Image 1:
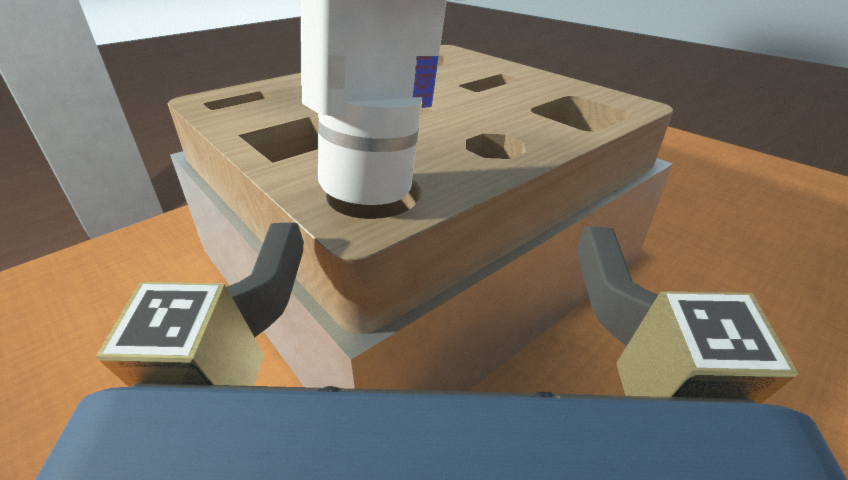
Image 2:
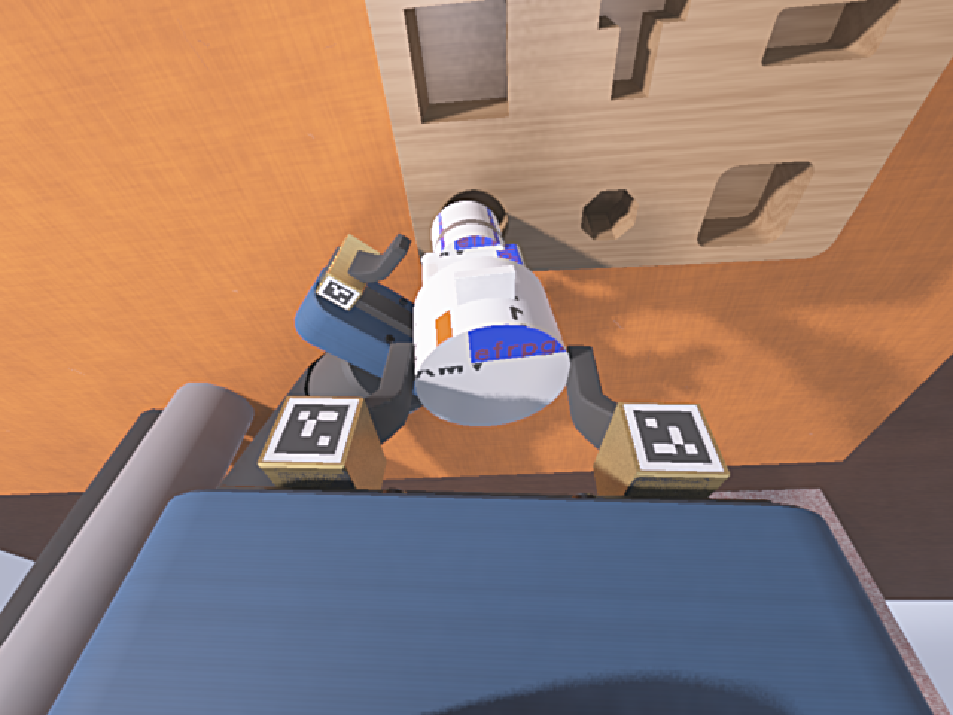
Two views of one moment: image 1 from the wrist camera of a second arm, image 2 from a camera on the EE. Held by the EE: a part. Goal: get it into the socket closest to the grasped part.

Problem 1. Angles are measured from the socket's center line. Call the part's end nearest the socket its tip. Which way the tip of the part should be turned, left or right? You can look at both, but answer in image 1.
It should be turned to the right.
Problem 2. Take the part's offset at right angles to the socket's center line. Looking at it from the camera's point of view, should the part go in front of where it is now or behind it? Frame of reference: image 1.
behind
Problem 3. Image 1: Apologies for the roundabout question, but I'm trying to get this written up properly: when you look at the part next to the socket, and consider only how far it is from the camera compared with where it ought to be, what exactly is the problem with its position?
It's too close to the camera
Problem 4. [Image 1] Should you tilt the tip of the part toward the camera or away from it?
away
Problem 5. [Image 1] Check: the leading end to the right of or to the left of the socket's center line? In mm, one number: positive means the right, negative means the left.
-2.5
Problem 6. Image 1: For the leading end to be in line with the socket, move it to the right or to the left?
right
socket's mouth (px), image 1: (374, 192)
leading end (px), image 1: (365, 184)
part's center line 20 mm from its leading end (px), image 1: (369, 117)
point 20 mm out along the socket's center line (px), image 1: (370, 130)
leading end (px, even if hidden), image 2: (465, 231)
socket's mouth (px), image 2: (474, 224)
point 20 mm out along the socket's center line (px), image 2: (472, 250)
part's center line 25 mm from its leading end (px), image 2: (472, 266)
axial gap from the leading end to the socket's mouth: 4.4 mm
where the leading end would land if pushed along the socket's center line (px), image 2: (466, 226)
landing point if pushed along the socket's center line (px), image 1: (366, 197)
